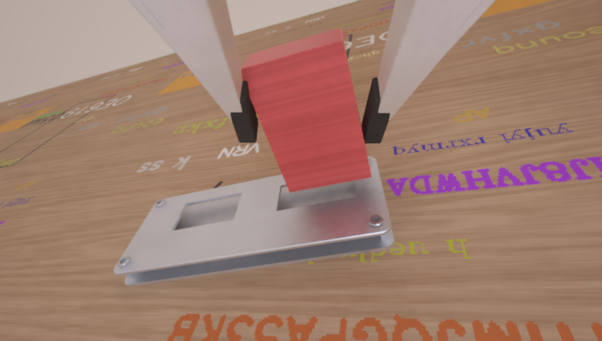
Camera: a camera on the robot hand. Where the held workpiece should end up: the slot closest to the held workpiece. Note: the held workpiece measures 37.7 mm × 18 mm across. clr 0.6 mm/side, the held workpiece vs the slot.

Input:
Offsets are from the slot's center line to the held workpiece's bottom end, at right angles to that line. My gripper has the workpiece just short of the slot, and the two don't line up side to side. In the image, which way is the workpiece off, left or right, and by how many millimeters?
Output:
Right, 9 mm
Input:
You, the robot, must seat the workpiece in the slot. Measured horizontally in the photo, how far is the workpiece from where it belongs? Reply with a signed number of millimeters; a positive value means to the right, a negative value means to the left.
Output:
+9 mm
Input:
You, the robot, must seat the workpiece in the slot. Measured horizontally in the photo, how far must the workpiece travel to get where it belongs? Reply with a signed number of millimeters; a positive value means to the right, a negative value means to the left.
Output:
-9 mm
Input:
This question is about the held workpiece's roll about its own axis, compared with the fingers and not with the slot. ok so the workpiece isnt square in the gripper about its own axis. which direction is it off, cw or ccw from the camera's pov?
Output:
cw
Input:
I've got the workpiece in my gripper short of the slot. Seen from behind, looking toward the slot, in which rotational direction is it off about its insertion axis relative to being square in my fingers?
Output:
Clockwise
